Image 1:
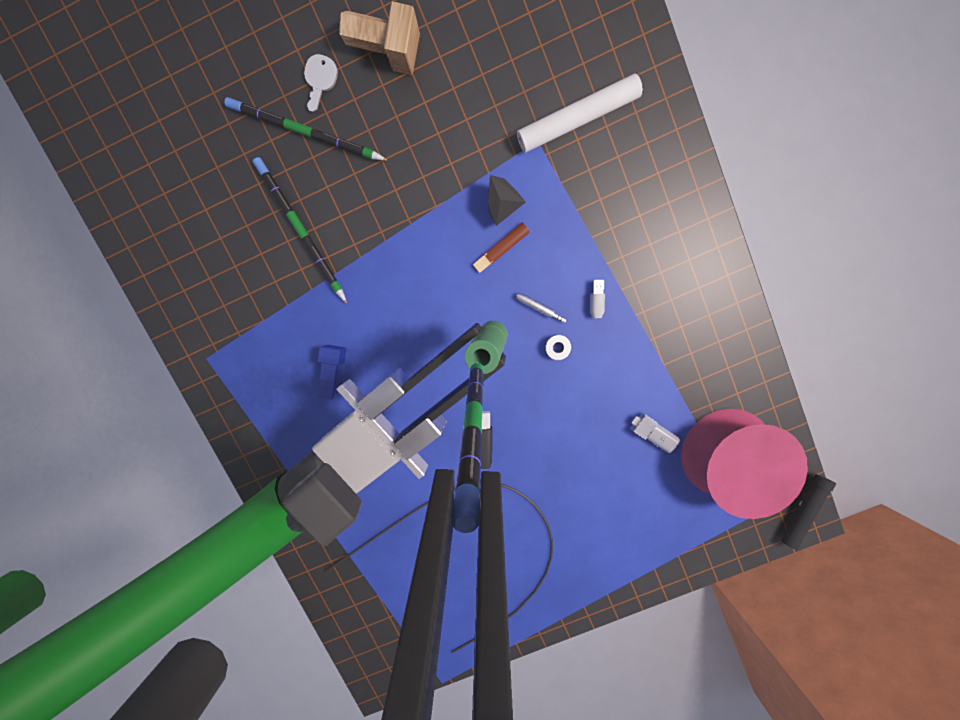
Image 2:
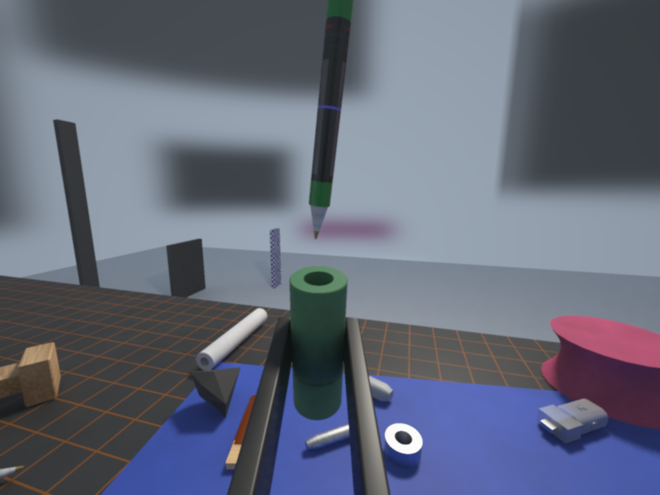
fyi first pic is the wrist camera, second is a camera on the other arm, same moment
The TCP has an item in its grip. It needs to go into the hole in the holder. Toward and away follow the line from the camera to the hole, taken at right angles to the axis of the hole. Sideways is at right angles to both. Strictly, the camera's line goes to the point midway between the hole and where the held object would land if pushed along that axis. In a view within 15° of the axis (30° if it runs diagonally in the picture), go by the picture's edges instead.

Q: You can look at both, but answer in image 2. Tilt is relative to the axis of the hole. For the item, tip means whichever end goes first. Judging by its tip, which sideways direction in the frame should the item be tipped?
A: Right
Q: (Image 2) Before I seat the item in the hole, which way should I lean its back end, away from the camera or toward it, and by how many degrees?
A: Toward the camera, by 5 degrees.
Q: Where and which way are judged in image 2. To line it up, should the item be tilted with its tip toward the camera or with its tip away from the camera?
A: Tilt it 5° with its tip away from the camera.
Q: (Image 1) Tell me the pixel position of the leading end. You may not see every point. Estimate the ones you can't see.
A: (477, 362)
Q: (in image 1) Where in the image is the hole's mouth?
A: (481, 357)
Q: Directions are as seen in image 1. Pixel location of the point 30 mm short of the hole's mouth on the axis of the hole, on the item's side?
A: (473, 372)
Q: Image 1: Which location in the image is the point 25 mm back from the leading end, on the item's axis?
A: (476, 376)
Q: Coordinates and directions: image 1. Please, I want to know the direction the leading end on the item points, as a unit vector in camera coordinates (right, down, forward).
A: [0.02, -0.30, 0.95]
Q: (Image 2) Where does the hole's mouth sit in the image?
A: (318, 278)
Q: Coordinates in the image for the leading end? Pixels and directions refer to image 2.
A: (315, 238)
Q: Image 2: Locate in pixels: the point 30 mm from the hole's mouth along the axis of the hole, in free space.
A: (319, 201)
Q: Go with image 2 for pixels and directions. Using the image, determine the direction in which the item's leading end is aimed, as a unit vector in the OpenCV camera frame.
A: [-0.12, 0.95, 0.29]
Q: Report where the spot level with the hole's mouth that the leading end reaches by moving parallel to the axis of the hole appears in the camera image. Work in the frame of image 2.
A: (315, 277)
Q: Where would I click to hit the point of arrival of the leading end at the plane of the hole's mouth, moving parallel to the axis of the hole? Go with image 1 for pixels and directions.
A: (481, 355)
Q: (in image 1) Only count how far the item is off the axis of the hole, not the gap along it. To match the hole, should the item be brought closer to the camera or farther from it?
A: Farther
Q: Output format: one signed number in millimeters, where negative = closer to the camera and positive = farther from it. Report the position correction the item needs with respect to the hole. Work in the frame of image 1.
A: 1
